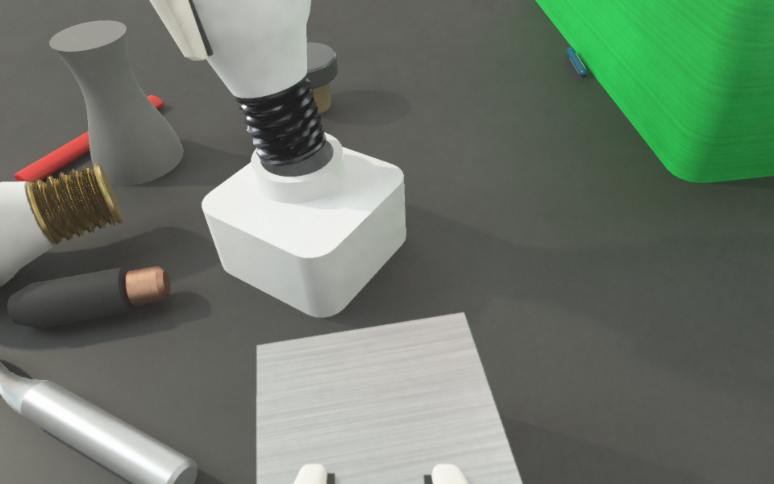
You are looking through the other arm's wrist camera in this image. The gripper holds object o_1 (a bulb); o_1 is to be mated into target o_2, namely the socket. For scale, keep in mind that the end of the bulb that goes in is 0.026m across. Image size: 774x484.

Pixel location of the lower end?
[293, 148]
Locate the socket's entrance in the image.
[297, 154]
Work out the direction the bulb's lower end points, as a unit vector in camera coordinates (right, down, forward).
[0.20, 0.77, 0.61]
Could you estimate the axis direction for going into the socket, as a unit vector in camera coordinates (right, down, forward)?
[0.05, 0.72, 0.69]
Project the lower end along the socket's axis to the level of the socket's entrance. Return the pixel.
[294, 156]
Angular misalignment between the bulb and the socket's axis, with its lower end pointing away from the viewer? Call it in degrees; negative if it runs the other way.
-7
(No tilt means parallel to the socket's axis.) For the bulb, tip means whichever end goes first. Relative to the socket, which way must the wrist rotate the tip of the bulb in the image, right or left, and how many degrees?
Left, 8 degrees
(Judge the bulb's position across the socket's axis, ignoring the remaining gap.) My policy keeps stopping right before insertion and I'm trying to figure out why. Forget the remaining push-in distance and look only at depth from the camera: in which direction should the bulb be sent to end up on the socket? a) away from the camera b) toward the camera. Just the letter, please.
a
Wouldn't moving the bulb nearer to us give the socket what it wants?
No
